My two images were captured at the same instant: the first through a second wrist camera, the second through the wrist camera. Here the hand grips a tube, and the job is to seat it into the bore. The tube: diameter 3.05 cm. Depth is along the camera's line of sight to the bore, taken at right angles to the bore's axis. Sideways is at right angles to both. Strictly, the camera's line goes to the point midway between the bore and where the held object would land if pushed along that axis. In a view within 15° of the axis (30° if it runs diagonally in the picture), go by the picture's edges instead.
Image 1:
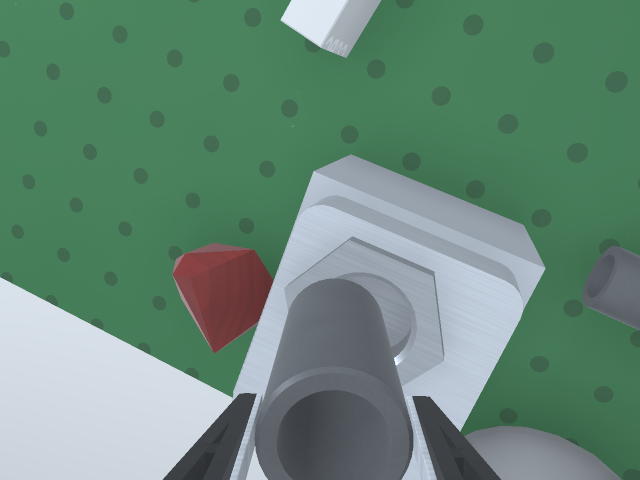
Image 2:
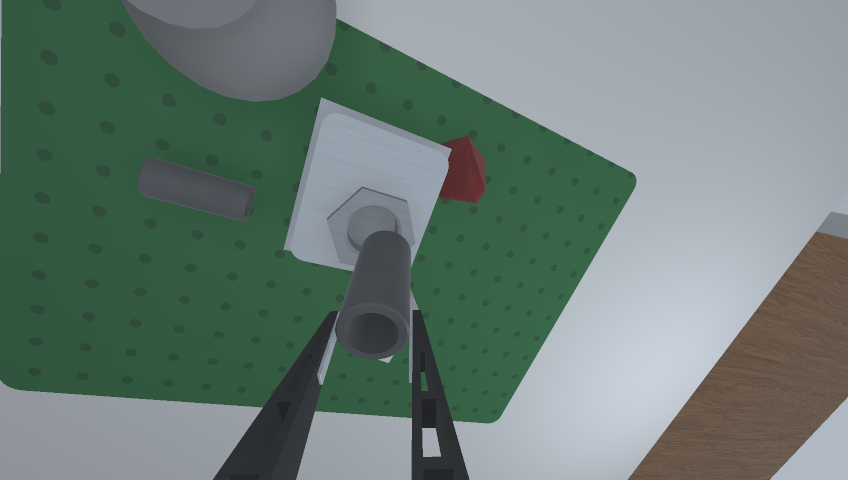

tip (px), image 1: [334, 325]
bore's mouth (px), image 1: [362, 324]
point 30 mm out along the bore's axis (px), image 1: [344, 362]
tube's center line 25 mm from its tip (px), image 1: [334, 355]
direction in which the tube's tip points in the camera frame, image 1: [0.03, -0.17, 0.98]
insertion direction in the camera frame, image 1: [0.24, -0.23, 0.94]
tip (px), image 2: [386, 253]
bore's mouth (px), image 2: [373, 232]
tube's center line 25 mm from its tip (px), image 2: [382, 275]
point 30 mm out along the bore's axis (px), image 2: [378, 251]
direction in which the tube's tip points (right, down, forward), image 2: [-0.03, -0.44, 0.90]
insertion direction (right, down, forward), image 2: [-0.24, -0.37, 0.90]
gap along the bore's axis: 19.2 mm
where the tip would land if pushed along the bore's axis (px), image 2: [382, 241]
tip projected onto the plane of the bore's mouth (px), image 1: [346, 304]
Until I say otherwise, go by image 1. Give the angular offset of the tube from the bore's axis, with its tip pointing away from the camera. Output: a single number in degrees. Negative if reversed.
9
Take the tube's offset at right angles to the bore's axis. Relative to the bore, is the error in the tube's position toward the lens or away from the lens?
Toward the lens
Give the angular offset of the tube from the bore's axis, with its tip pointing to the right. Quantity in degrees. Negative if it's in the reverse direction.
-10
